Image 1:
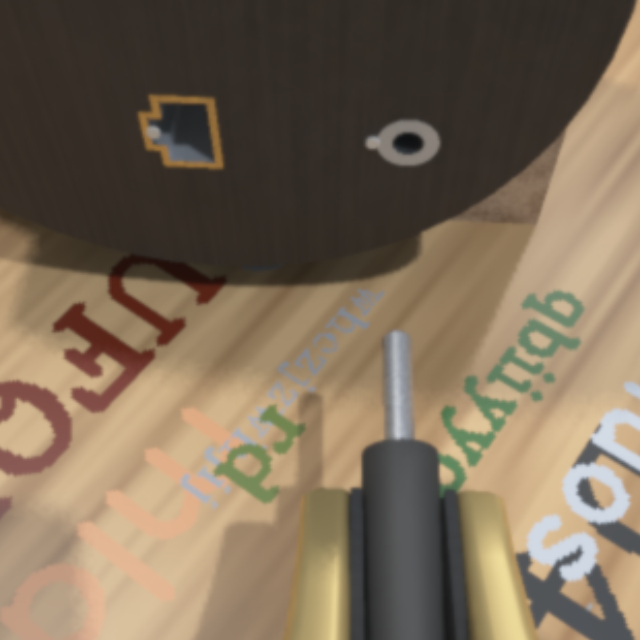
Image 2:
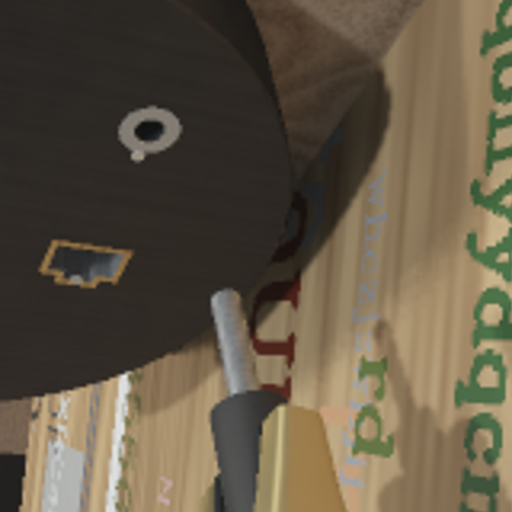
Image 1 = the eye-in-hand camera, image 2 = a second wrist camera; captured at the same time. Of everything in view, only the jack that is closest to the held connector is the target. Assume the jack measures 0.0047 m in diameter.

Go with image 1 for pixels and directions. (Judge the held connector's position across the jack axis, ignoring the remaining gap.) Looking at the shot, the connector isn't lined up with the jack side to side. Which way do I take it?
Right
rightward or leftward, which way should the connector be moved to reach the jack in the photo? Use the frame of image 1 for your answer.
rightward
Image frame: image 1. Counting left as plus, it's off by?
0.9 mm
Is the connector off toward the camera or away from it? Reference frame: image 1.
away
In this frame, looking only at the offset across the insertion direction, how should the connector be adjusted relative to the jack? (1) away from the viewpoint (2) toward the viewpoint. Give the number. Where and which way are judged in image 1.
2
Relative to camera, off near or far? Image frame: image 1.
Far
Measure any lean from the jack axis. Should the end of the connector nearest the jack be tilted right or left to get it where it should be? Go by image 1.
right
